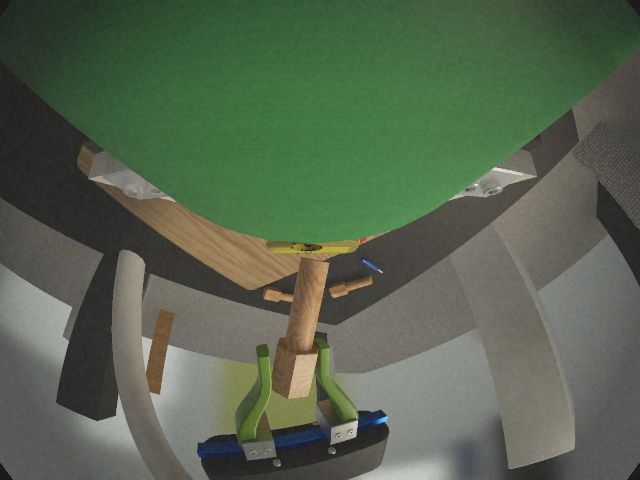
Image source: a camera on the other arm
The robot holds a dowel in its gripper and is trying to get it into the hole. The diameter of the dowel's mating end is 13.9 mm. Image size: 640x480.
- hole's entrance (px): [306, 247]
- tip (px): [315, 260]
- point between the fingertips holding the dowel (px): [292, 344]
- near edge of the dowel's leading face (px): [314, 260]
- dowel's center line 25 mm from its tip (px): [305, 310]
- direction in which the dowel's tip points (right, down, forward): [0.20, -0.98, 0.05]
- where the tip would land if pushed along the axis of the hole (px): [314, 241]
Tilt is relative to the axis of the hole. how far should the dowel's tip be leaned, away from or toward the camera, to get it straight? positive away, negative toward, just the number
+13°
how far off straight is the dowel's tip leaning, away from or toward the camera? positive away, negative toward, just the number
-13°
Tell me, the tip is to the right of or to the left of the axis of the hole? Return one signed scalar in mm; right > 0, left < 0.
+4.3
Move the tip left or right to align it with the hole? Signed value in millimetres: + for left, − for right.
+4.3
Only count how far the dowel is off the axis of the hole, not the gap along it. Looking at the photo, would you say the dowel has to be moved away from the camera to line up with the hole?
Yes
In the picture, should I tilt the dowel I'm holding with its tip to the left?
Yes
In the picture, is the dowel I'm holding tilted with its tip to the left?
No
